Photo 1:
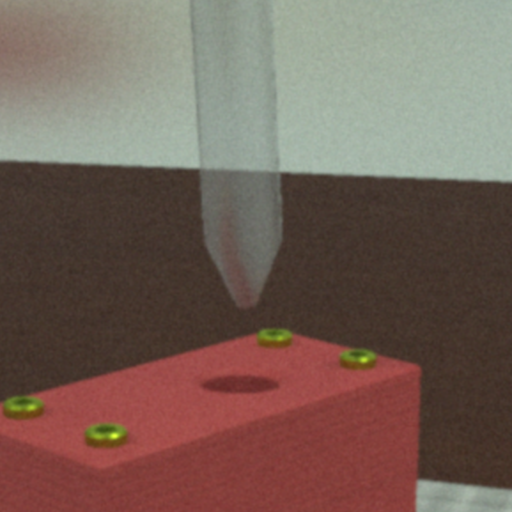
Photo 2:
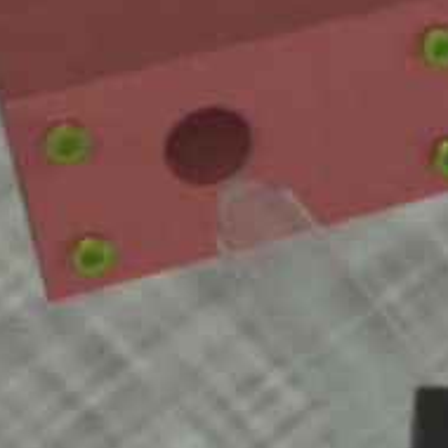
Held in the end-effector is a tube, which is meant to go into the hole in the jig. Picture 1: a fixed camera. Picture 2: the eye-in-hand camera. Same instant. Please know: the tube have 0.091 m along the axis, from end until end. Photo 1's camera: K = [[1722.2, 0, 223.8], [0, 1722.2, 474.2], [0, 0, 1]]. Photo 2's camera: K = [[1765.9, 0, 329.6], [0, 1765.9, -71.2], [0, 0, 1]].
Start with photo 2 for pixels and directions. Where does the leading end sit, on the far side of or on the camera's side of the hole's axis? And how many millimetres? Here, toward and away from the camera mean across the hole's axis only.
camera's side, 1.2 mm
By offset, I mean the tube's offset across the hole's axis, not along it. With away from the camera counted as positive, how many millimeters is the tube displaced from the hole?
-1.2 mm
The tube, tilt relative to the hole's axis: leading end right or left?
left
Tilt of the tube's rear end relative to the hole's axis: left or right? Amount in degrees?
right, 7°
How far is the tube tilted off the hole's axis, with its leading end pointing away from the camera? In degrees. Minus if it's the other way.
+1
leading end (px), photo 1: [246, 304]
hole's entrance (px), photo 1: [240, 379]
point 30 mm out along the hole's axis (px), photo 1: [239, 128]
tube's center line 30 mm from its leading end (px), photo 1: [233, 49]
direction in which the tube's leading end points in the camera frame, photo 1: [0.05, 0.90, 0.44]
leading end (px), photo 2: [231, 187]
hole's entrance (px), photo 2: [210, 151]
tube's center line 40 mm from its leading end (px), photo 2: [394, 410]
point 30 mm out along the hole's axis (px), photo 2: [284, 316]
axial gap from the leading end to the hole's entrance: 9.6 mm
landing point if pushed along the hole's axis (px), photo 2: [209, 140]
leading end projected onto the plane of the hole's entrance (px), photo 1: [246, 382]
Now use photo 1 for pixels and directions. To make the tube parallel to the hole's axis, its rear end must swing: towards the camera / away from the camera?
away
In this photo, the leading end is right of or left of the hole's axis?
right
